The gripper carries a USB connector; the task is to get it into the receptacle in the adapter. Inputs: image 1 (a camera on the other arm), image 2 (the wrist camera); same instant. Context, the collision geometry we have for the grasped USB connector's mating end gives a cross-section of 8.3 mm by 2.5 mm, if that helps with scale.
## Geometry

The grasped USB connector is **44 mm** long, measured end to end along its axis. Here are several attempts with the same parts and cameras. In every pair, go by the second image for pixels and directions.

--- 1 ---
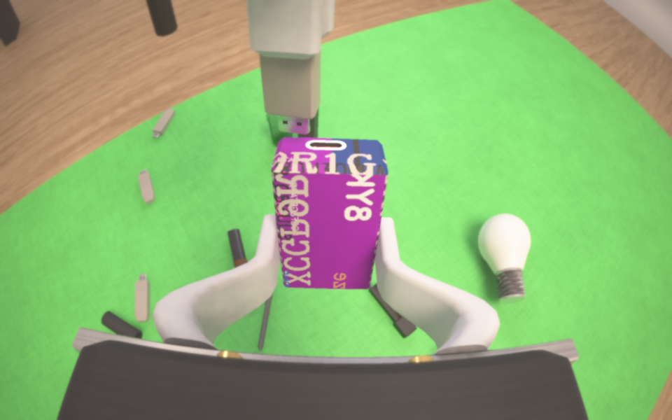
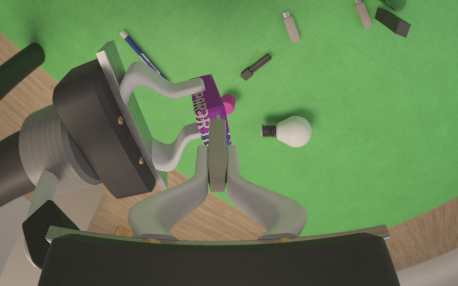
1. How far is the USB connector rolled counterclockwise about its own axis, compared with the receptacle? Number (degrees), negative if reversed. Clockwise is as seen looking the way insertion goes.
-10

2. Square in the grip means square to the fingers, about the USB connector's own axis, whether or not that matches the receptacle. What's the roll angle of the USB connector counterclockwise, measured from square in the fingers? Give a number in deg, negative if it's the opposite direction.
0

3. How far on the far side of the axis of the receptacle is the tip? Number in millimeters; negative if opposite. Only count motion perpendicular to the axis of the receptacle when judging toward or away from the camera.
-8

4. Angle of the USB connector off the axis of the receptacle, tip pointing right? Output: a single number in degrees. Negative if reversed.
10
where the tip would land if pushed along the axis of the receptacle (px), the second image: (216,116)
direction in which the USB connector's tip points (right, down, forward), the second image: [-0.03, -0.66, 0.75]

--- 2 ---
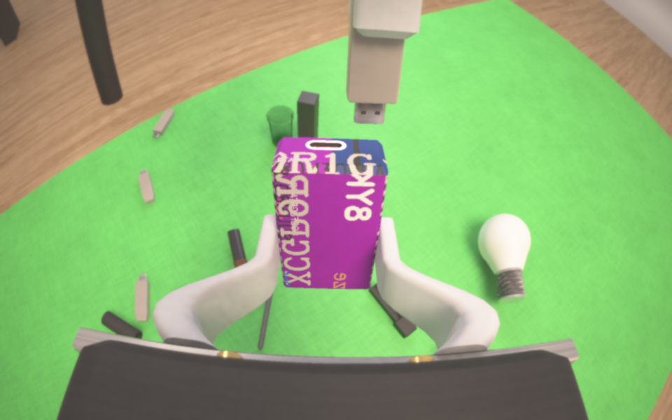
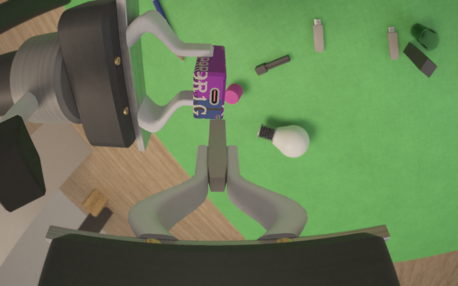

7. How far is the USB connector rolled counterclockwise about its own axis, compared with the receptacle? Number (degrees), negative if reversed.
3

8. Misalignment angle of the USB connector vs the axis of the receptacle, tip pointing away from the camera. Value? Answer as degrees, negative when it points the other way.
0

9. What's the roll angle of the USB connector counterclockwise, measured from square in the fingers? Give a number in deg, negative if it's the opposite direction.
0

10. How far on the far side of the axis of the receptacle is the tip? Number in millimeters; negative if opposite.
11

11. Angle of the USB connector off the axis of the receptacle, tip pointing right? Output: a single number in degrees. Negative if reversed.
0
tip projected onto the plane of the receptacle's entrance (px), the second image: (217,114)
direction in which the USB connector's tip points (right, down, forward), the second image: [-0.03, -0.66, 0.75]
